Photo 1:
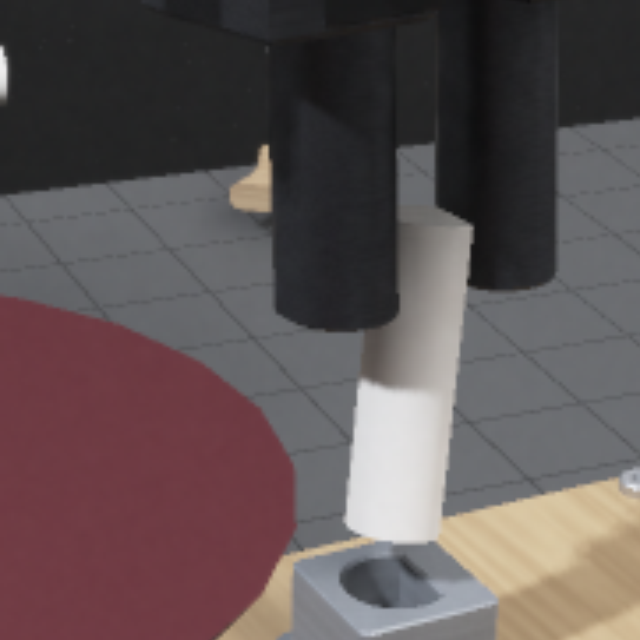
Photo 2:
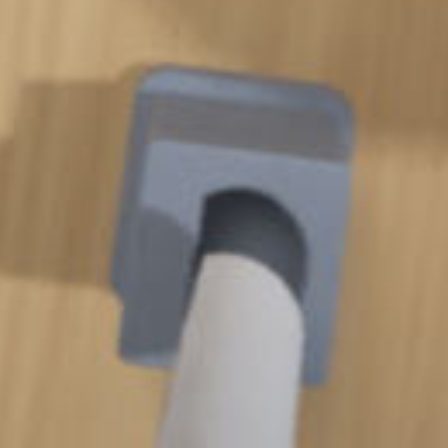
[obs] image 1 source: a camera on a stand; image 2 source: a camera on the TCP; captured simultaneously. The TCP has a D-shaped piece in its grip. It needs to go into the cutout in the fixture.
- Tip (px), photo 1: (396, 526)
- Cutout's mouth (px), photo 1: (395, 580)
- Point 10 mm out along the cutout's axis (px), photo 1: (398, 513)
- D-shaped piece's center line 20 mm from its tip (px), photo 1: (411, 379)
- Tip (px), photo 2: (228, 327)
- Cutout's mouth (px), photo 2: (235, 265)
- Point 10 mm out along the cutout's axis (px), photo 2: (238, 329)
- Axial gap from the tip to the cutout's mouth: 7.3 mm
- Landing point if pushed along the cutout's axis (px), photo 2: (227, 280)
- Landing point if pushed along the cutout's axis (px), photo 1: (393, 573)
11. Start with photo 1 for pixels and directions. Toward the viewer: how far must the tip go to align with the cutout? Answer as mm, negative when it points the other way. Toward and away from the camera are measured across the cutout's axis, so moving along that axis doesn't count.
1.6
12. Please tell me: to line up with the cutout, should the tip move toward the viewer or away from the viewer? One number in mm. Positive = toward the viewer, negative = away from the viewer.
1.6
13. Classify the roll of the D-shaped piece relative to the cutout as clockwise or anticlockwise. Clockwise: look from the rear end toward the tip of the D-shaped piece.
Clockwise
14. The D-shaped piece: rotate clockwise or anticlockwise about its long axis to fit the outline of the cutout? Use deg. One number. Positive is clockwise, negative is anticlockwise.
-8
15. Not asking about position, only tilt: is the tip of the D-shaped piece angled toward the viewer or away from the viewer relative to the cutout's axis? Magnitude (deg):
Toward, 11°
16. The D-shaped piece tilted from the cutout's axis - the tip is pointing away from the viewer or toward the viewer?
Toward
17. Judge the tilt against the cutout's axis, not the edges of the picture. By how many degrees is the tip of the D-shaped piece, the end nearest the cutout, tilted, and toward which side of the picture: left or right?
3° to the left
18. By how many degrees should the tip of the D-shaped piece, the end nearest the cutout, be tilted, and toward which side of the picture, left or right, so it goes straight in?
3° to the right
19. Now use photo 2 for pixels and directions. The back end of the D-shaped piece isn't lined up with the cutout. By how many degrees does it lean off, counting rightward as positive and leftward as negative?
-9°
